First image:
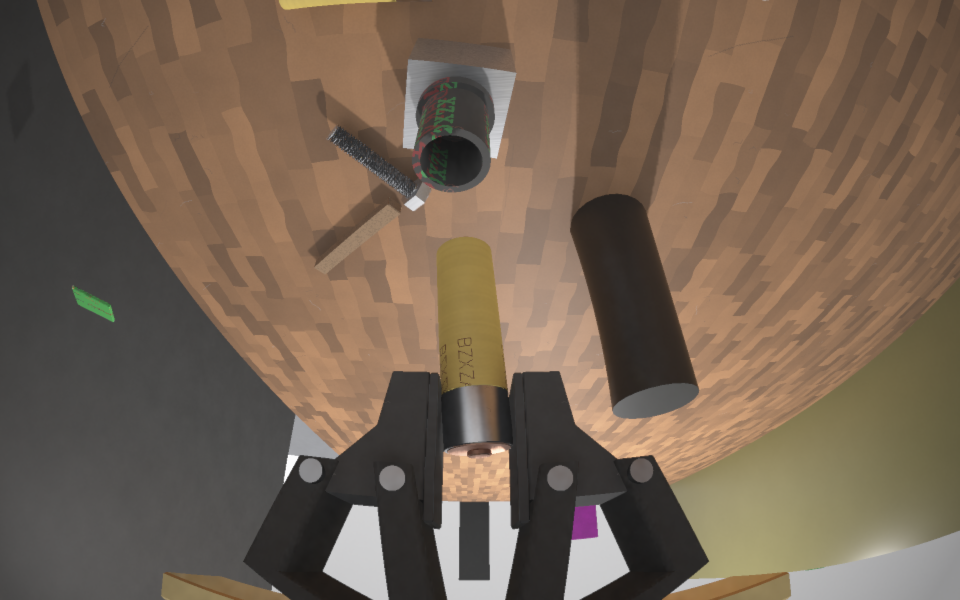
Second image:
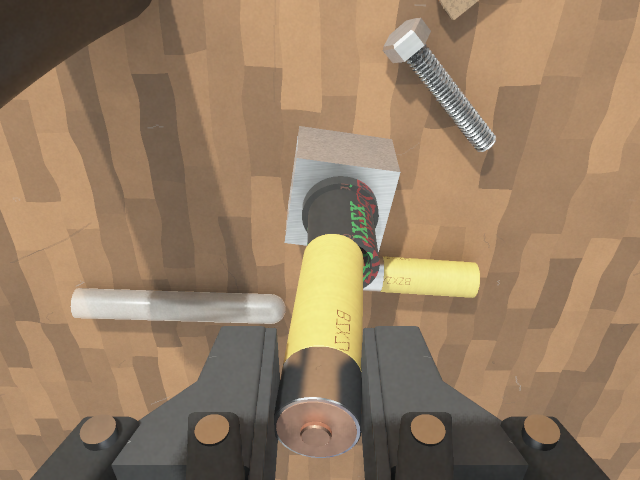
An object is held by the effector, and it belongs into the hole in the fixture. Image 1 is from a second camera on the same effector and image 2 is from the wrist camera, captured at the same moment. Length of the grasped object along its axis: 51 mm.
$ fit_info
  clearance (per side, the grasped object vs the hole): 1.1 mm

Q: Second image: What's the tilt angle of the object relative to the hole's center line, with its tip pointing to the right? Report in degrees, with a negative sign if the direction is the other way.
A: 4

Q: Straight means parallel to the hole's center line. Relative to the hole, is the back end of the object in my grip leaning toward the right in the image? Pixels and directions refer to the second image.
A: No

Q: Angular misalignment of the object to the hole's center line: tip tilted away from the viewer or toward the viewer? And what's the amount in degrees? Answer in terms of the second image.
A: 5 deg away

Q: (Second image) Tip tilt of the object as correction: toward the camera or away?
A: As correction, the tip should be tilted 5° toward the camera.

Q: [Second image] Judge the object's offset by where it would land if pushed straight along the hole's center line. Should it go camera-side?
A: No.

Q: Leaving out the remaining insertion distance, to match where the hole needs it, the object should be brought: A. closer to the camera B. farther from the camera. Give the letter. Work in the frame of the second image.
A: B

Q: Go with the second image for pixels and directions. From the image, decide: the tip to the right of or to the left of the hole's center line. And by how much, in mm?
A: 2 mm left

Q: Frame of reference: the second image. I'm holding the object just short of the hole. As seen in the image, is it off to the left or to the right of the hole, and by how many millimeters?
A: To the left, 2 mm

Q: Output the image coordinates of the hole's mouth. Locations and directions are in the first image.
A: (451, 161)

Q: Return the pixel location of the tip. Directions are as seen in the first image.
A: (463, 253)

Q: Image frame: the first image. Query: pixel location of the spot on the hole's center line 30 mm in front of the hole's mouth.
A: (444, 242)

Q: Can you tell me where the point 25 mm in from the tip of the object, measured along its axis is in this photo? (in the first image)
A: (470, 340)

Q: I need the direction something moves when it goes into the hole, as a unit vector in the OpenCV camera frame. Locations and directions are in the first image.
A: [0.00, -0.79, 0.61]

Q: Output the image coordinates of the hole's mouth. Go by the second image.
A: (343, 266)

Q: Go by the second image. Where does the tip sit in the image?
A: (333, 258)

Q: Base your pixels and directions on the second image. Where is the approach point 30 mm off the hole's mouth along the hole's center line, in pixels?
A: (347, 344)

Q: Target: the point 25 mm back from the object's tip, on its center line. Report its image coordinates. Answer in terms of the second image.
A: (326, 327)

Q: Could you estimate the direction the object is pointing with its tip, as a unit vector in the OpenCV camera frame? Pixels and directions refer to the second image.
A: [0.08, -0.52, 0.85]

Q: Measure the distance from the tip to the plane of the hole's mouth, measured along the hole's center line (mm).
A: 18

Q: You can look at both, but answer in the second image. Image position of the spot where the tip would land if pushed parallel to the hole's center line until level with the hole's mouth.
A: (331, 217)

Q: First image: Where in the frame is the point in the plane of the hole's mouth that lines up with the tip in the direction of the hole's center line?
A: (465, 208)
